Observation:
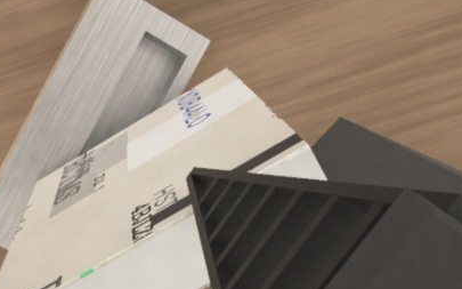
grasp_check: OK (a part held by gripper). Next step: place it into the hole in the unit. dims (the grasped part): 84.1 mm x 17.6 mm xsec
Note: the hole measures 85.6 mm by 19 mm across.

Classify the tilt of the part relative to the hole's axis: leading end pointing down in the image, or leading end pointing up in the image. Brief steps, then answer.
Leading end at (141,145)
50 mm back along its center line: (145,185)
If it were straight, that would be at (160,160)
The difference has a component of 26.0 px down in the image
At about 3.22 px/mm, that's 26.0 / 3.22 = 8.1 mm
Its rear end leans asin(8.1 / 50) = 9° that way, so its leading end points up in the image
Final answer: Up
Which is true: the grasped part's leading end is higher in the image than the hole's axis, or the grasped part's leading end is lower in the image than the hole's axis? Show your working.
Leading end at (141,145), hole at (114,140)
Gap along the axis ≈ 10.0 mm
Pushed straight in, it lands at (138,142)
Its miss has a component of 3.0 px down in the image
Scale that way ≈ 2.53 px/mm
Offset = 3.0 / 2.53 = 1.2 mm
Final answer: Lower
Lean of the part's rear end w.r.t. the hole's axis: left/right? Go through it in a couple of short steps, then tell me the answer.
Leading end at (141,145)
50 mm back along its center line: (145,185)
If it were straight, that would be at (160,160)
The difference has a component of 14.6 px left
At about 3.22 px/mm, that's 14.6 / 3.22 = 4.5 mm
Its rear end leans asin(4.5 / 50) = 5° that way, so its leading end points right
Final answer: Left
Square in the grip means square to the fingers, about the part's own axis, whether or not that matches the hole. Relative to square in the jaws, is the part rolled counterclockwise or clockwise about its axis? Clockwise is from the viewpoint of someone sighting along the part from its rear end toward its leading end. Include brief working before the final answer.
Across its leading end, its midline runs from (49,199) to (238,87)
Square in the fingers, that would run from (84,232) to (203,50)
So it's rolled about 26° clockwise
Final answer: Clockwise
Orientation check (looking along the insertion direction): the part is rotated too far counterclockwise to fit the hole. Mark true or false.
False
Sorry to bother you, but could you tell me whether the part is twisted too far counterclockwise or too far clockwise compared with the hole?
Clockwise
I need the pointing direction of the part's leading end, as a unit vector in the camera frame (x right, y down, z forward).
[-0.04, -0.33, 0.94]
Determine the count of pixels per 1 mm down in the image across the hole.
2.5
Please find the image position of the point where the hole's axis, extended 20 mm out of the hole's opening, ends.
(118,144)
